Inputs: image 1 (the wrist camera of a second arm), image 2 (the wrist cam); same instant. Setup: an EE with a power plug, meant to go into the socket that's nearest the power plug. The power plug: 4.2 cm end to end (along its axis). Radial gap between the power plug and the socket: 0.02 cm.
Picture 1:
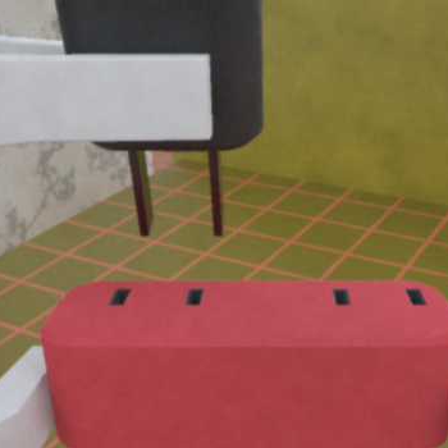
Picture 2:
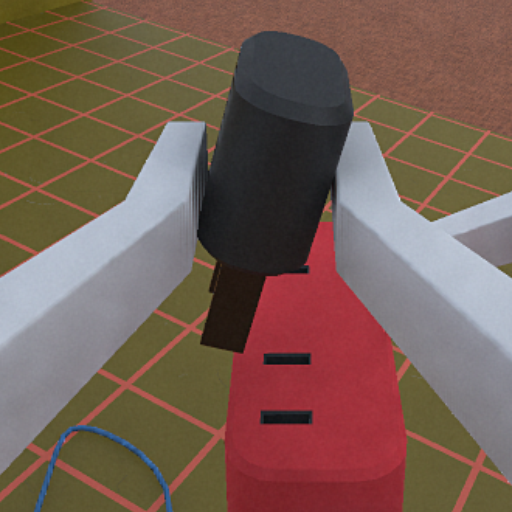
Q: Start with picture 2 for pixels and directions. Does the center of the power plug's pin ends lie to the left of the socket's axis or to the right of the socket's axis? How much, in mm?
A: left, 9.1 mm

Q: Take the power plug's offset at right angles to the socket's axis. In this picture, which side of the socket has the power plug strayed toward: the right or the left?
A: It has strayed toward the left.

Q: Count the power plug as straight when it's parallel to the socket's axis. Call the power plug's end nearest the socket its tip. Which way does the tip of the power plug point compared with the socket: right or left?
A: Left

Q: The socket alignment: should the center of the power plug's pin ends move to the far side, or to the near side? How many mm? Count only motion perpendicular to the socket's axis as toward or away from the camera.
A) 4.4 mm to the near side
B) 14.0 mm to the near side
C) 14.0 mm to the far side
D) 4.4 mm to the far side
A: A

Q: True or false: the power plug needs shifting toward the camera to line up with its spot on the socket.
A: True

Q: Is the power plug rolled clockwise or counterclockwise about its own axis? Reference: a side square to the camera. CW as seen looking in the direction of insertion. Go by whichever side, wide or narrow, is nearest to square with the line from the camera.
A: counterclockwise

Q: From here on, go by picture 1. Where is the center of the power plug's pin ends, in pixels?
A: (183, 227)

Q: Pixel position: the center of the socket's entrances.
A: (157, 296)

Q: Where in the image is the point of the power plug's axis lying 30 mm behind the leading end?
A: (165, 53)

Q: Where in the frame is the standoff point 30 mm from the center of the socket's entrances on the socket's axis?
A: (142, 113)

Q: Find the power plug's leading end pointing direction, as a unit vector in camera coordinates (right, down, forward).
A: [0.00, 0.75, 0.66]

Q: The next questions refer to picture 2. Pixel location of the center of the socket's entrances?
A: (287, 386)

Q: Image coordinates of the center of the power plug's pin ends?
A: (224, 320)

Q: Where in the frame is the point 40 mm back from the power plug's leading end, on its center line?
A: (293, 80)

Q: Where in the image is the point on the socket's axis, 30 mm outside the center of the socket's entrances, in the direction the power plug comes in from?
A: (286, 212)

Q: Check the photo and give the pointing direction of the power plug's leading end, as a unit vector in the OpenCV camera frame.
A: [-0.26, 0.89, 0.38]

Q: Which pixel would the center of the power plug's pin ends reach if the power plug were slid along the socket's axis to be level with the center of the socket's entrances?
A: (226, 369)

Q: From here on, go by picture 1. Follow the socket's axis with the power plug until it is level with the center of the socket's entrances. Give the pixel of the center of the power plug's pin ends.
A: (186, 277)

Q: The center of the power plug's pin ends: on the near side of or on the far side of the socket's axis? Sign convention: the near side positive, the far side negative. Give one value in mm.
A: -8.6

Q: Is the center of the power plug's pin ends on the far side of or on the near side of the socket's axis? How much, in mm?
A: far side, 8.6 mm
